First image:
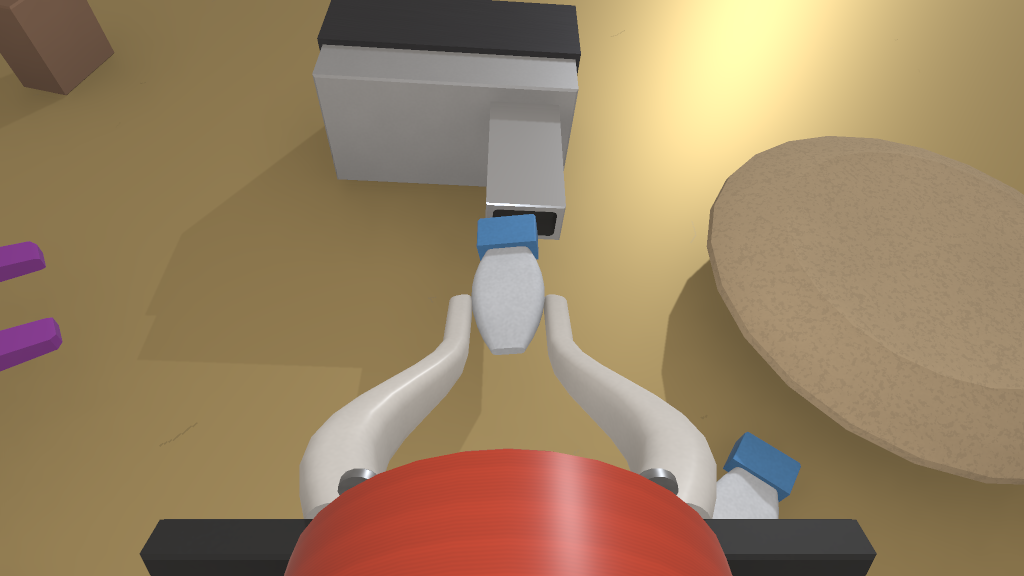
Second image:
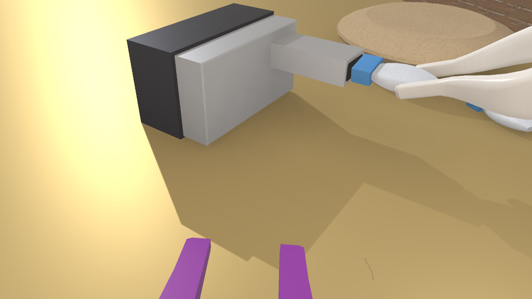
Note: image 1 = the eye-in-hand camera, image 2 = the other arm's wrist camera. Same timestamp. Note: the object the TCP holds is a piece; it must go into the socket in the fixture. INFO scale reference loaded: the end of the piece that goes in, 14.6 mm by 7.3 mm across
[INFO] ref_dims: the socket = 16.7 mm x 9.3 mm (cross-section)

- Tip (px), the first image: (508, 225)
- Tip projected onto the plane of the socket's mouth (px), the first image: (508, 215)
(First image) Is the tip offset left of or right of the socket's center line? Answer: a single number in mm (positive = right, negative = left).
-4
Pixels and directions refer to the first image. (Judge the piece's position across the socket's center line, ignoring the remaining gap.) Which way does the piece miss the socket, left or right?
left
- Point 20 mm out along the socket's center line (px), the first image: (524, 284)
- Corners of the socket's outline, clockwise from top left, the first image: (493, 209), (557, 212), (553, 236), (491, 233)
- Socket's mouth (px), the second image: (354, 67)
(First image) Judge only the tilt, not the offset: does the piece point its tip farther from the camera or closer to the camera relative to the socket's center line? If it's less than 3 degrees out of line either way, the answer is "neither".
neither
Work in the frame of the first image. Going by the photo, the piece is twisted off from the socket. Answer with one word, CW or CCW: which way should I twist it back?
CW
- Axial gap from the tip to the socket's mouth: 3 mm
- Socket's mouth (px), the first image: (524, 223)
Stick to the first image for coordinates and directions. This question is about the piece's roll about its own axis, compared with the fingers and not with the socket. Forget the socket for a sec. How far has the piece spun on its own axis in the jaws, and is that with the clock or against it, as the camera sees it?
7 degrees against the clock
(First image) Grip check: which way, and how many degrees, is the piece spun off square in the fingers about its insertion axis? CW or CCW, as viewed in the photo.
CCW 7°
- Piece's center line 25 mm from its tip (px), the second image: (410, 80)
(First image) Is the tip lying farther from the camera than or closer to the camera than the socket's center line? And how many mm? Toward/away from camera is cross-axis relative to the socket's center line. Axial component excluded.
Closer, 3 mm
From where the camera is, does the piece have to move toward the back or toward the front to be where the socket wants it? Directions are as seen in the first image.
back
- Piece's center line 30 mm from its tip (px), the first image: (508, 324)
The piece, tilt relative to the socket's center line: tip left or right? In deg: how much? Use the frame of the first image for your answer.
Left, 1 degree
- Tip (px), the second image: (357, 67)
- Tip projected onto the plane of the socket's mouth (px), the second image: (351, 65)
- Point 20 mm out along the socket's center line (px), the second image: (394, 77)
